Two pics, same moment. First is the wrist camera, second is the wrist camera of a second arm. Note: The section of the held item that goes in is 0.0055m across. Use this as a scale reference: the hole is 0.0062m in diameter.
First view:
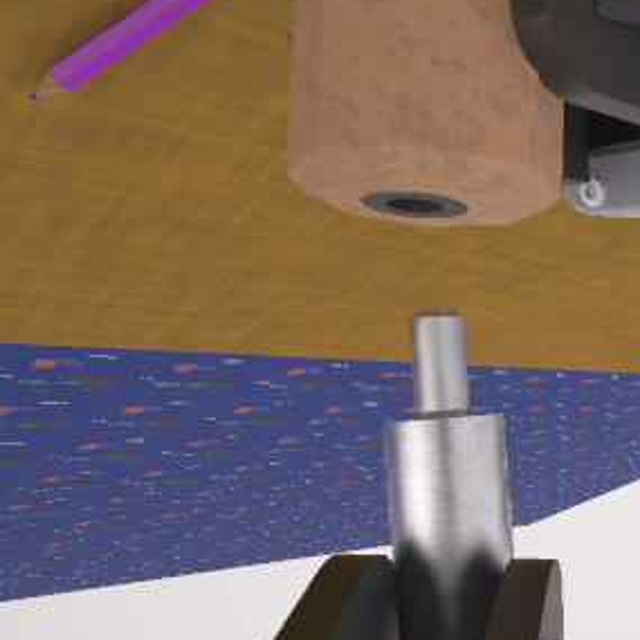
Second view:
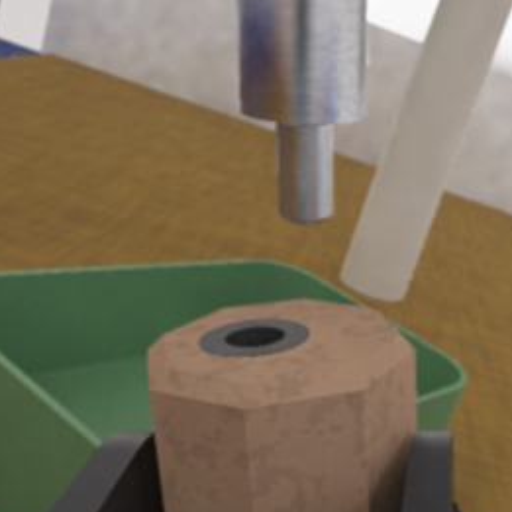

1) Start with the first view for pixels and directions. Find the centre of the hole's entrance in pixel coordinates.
[415, 205]
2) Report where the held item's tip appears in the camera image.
[434, 311]
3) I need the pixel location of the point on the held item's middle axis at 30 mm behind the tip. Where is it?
[458, 604]
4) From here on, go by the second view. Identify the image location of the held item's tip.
[305, 219]
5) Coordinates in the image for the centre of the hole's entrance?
[255, 337]
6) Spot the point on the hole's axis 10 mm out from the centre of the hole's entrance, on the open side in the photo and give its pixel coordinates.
[247, 244]
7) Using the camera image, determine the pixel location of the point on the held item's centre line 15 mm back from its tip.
[303, 70]
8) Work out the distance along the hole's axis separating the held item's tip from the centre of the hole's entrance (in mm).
12 mm
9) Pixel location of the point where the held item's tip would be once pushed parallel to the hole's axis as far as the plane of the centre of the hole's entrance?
[312, 329]
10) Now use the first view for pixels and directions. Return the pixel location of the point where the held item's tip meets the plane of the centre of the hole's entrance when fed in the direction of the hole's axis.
[438, 194]
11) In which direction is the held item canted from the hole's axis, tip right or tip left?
Left
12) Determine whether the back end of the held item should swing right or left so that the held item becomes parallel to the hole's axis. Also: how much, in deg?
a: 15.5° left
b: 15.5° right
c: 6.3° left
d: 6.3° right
c
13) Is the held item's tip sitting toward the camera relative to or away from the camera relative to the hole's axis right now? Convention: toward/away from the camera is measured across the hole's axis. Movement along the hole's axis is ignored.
Toward
